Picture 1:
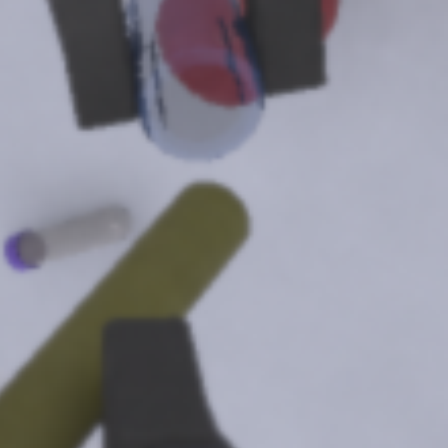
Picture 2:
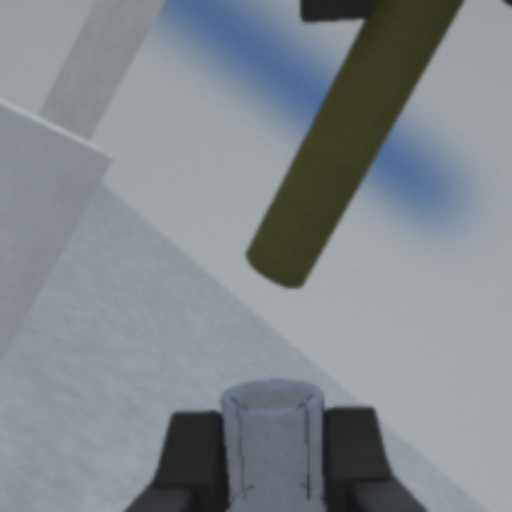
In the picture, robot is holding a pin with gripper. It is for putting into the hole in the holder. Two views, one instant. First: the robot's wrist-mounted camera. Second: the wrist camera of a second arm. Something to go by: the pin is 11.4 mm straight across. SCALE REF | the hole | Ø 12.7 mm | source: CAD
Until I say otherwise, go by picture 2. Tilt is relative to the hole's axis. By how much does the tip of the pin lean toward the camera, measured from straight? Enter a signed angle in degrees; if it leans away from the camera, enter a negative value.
-6°
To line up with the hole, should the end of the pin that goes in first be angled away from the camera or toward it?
toward
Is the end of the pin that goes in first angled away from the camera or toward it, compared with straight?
away
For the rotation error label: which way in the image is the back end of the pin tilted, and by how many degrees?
Right, 30°
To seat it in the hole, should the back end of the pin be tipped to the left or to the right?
left
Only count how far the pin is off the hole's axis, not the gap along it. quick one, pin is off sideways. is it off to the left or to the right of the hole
to the right
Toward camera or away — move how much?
5.1 mm toward the camera.
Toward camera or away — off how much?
5.1 mm away from the camera.
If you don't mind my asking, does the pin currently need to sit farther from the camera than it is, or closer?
closer
